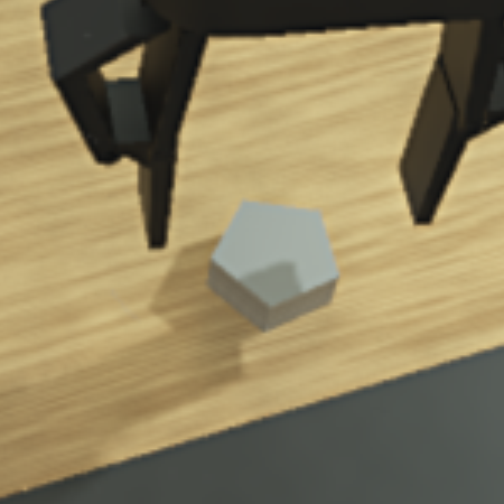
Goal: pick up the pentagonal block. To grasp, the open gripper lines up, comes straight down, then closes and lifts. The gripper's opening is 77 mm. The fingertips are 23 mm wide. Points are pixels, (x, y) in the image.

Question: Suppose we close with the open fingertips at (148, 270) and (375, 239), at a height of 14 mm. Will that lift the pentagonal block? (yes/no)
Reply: yes
